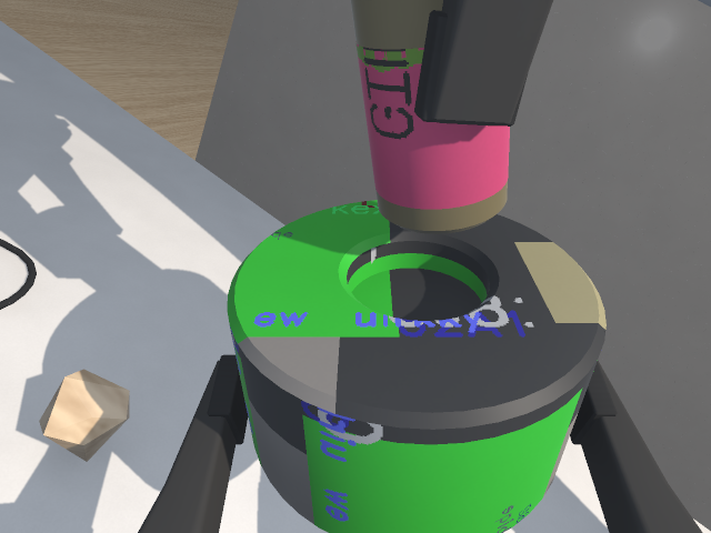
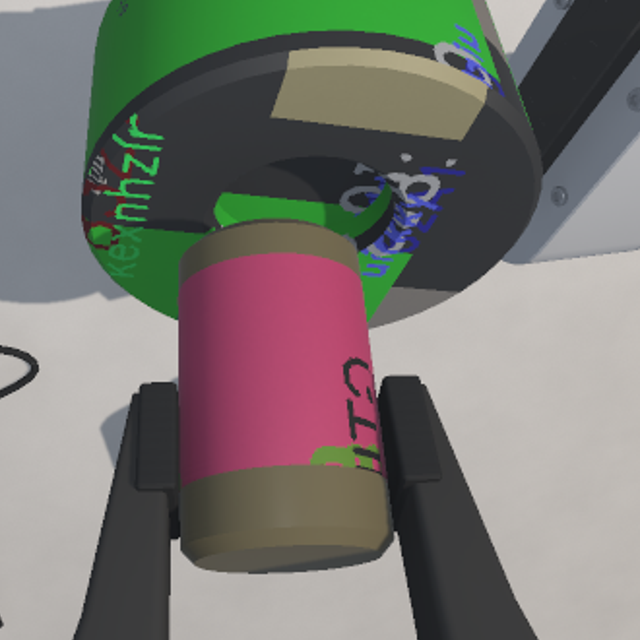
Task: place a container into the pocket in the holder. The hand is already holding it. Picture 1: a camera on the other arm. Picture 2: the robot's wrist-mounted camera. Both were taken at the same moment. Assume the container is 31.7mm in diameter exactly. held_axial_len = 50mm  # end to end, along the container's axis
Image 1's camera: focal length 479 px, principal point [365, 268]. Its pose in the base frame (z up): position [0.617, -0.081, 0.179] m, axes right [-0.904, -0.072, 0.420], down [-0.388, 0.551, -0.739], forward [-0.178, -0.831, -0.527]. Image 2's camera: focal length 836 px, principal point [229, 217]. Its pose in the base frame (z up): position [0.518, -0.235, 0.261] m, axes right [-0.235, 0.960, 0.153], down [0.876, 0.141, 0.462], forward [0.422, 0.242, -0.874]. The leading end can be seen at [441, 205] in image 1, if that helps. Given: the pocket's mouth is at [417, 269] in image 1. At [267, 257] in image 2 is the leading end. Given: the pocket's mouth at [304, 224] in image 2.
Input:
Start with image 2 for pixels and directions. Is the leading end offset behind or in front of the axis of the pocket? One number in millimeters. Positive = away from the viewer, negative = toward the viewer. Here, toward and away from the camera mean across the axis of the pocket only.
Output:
-8.9

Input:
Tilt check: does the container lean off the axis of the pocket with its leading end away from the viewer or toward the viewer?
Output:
toward

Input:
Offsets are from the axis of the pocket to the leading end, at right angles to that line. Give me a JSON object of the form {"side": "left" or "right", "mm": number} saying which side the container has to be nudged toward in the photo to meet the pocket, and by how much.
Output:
{"side": "right", "mm": 7.5}

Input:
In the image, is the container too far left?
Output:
Yes

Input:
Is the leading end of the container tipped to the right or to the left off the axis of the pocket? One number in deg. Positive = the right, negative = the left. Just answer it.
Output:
0.9

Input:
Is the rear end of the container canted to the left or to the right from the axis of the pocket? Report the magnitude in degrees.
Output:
0.9 deg left
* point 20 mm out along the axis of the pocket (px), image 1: [423, 196]
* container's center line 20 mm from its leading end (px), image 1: [437, 127]
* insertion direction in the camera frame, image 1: [0.00, 0.83, 0.55]
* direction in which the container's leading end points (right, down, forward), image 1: [0.13, 0.81, 0.57]
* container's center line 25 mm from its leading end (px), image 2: [276, 393]
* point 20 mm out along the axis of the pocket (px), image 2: [315, 312]
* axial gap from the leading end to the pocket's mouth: 13.0 mm
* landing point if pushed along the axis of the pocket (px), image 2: [262, 200]
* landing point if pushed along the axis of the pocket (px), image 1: [437, 249]
